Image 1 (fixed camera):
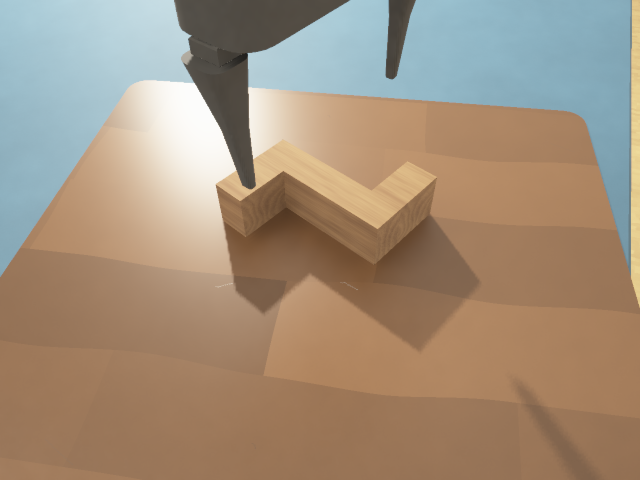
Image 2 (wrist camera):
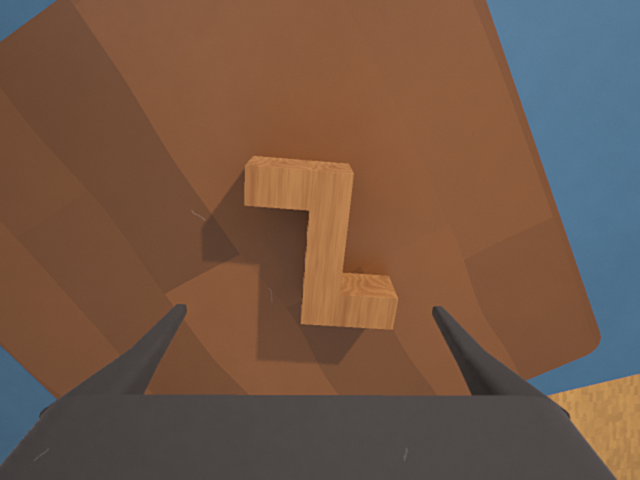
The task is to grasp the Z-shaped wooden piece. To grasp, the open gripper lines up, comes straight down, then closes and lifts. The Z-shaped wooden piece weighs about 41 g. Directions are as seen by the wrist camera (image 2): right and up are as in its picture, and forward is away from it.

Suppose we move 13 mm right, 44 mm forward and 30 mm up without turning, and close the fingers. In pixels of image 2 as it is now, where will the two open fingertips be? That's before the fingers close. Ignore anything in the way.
(243, 232) and (433, 234)

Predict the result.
It's held firmly, and lifts cleanly.
